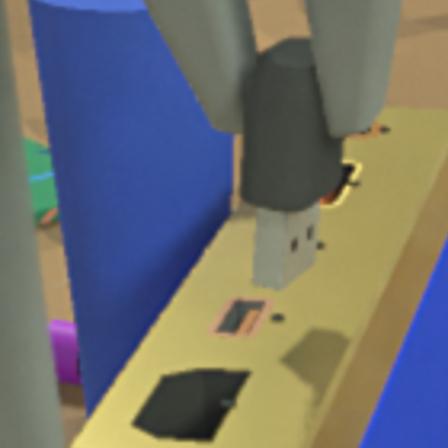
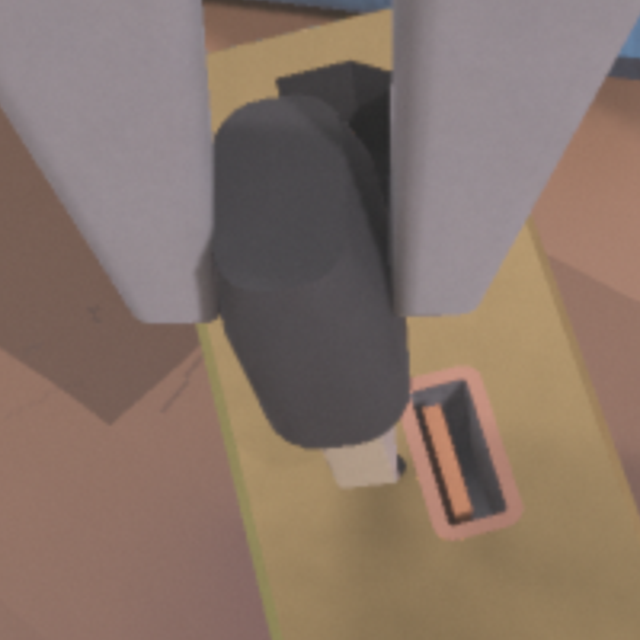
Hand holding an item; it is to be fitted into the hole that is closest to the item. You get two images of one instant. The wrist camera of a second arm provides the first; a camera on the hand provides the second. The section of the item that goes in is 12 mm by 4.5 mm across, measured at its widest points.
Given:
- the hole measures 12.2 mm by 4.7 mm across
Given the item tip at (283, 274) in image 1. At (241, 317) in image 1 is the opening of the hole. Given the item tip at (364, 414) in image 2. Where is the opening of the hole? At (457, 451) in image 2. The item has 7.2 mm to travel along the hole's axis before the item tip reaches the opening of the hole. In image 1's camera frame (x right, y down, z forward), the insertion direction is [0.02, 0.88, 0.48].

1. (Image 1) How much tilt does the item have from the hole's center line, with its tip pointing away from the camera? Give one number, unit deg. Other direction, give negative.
+1

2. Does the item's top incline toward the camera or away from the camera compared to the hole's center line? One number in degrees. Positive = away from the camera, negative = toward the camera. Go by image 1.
-1

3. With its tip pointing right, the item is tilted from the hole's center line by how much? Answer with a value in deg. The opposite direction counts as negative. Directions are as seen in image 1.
-5

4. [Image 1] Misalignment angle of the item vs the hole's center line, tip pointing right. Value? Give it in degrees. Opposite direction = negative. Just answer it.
-5

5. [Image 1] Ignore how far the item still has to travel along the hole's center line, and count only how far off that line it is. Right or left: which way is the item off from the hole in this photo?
It's off to the right.

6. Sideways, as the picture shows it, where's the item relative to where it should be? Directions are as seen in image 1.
Too far right

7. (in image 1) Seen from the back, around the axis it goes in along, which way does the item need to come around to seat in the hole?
Counterclockwise

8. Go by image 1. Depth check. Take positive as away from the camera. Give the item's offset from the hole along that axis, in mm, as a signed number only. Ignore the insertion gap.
-2.8

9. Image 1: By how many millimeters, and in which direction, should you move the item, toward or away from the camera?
2.8 mm away from the camera

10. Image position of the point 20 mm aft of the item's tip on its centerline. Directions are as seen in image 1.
(294, 134)

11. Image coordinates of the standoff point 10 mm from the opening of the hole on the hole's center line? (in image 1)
(238, 249)

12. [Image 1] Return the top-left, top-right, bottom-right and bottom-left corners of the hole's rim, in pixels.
(235, 299), (267, 301), (247, 335), (214, 333)

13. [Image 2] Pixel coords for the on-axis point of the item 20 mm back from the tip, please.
(313, 281)

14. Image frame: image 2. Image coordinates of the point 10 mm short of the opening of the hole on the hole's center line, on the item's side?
(452, 389)

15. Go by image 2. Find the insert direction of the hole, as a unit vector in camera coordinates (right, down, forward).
[0.08, 0.50, 0.86]

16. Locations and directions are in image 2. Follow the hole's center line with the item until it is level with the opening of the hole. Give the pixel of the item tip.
(372, 457)

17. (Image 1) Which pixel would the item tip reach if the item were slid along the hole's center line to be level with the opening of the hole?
(285, 323)
